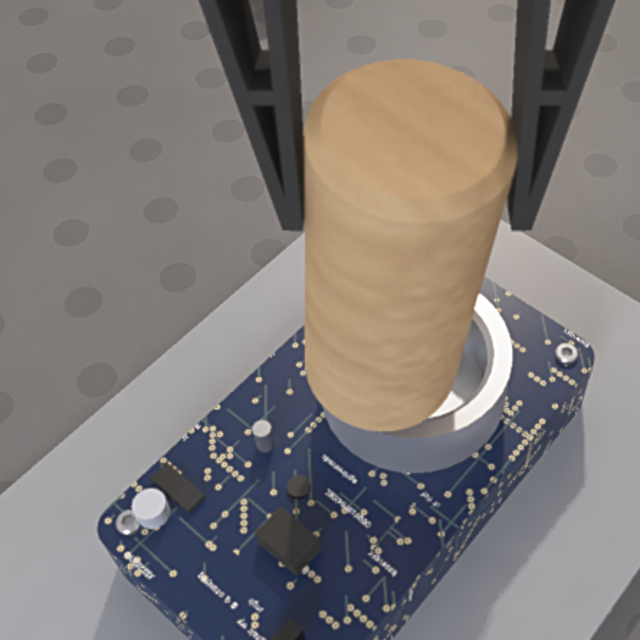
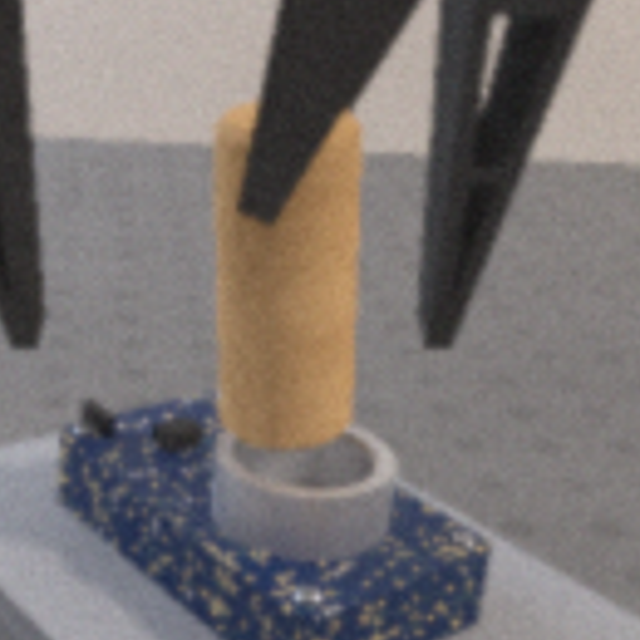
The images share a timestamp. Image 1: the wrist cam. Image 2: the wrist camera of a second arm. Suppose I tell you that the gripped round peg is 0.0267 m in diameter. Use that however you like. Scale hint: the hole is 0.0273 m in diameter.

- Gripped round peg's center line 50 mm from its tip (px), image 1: (404, 189)
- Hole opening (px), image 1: (413, 350)

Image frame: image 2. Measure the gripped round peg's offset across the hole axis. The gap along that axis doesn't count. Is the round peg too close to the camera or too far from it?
Too far

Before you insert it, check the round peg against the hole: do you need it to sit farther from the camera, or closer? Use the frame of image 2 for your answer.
Closer
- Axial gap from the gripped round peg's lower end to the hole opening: 3.3 mm

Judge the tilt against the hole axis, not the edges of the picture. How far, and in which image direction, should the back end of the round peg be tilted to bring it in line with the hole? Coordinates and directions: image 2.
4° to the right

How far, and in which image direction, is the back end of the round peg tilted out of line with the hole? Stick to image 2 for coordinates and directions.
4° to the left
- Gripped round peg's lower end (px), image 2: (285, 422)
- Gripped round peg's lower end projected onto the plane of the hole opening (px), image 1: (380, 376)
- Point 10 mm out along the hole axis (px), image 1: (414, 319)
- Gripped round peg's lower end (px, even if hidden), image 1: (380, 366)
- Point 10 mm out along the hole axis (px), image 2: (310, 408)
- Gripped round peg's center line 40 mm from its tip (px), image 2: (286, 235)

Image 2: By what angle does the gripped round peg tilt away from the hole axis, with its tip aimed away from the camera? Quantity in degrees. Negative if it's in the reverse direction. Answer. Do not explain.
4

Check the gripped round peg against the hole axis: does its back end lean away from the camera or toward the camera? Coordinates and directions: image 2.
Toward
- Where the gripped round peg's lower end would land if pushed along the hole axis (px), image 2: (284, 437)
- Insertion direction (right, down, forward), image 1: [0.00, 0.60, 0.80]
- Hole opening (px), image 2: (305, 454)
